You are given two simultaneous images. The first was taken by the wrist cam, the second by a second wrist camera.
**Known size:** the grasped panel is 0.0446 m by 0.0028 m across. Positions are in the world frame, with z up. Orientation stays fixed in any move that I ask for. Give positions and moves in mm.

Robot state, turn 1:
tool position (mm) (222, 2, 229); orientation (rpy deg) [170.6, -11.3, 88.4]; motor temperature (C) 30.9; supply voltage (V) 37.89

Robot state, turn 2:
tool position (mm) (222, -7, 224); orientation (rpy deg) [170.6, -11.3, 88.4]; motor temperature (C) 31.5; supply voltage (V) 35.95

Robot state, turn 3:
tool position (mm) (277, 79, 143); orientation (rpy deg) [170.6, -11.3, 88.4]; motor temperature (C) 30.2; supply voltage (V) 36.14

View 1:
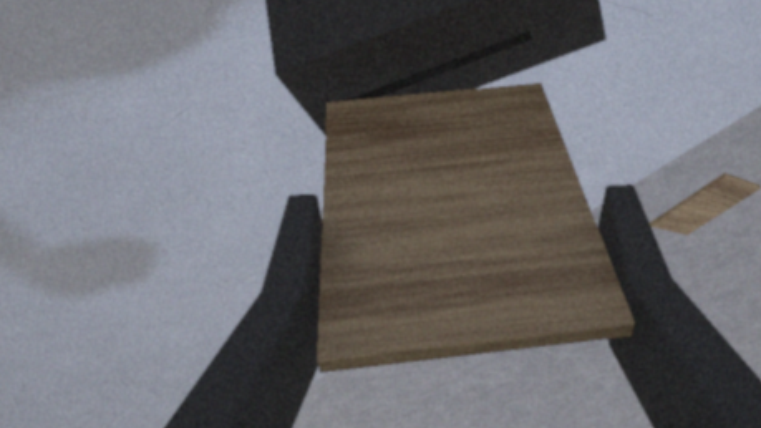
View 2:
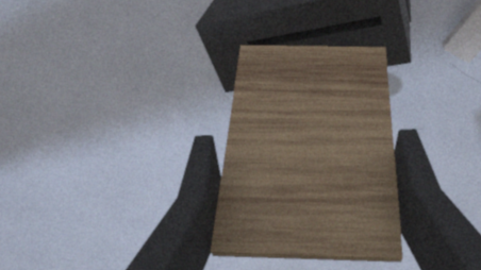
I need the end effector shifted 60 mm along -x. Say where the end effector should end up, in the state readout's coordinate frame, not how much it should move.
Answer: (217, 79, 143)
